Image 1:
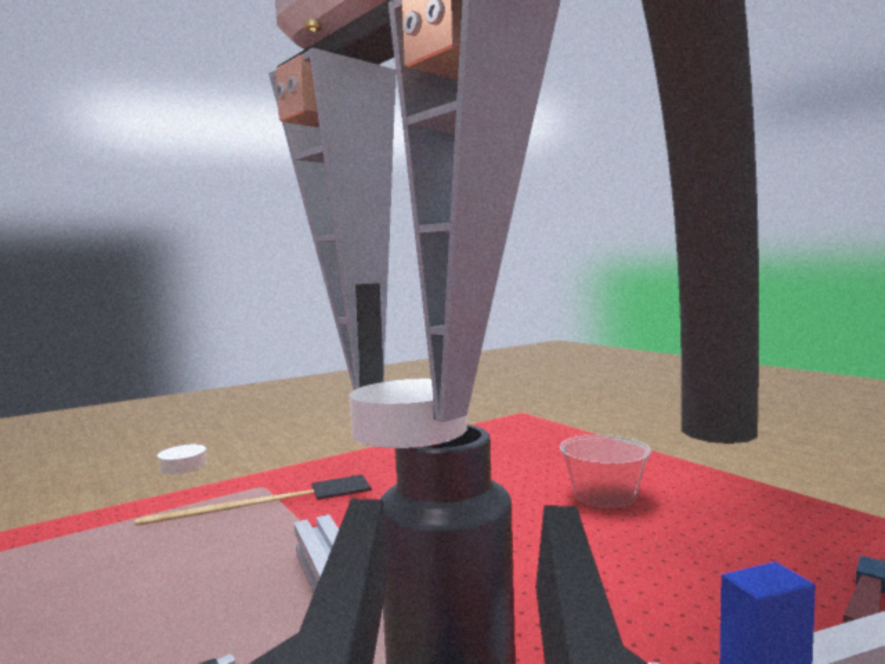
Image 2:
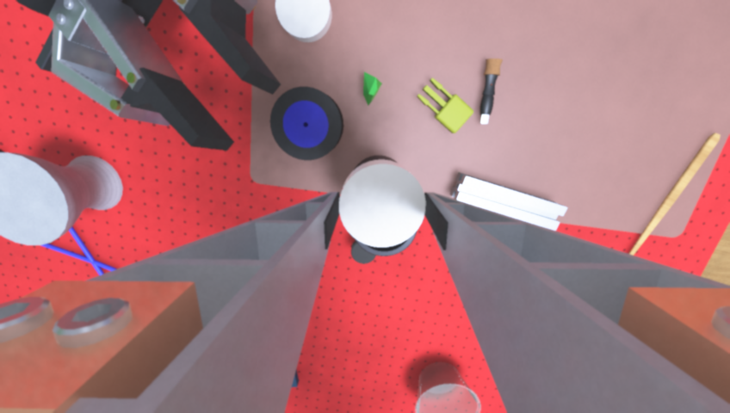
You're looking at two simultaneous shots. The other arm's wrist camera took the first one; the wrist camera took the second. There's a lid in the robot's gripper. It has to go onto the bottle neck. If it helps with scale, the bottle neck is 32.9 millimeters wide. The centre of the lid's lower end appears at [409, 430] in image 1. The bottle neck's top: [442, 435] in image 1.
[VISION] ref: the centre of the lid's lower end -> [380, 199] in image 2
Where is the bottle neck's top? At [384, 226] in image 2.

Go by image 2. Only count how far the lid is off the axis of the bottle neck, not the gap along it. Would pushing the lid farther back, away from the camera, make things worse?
No

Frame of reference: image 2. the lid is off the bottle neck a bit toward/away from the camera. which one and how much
toward, 16 mm

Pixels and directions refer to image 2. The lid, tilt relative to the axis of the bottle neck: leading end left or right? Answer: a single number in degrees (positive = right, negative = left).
-1.0

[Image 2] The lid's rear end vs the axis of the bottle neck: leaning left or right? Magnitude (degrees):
right, 1.0°

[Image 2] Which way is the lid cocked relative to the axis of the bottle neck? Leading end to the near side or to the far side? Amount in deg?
near side, 0.2°
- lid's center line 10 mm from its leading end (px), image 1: [408, 400]
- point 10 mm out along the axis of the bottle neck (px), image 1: [441, 406]
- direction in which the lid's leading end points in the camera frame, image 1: [0.05, 0.99, 0.10]
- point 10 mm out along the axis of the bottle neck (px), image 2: [385, 234]
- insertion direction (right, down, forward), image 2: [0.01, -0.28, 0.96]
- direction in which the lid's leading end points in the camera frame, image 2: [-0.01, -0.29, 0.96]
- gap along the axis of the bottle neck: 6 mm
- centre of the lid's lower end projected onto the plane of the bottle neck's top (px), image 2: [380, 195]
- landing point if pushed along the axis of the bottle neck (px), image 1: [410, 448]

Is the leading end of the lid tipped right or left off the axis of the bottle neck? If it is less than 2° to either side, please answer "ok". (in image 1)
ok

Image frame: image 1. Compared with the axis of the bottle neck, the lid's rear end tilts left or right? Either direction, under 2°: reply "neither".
neither
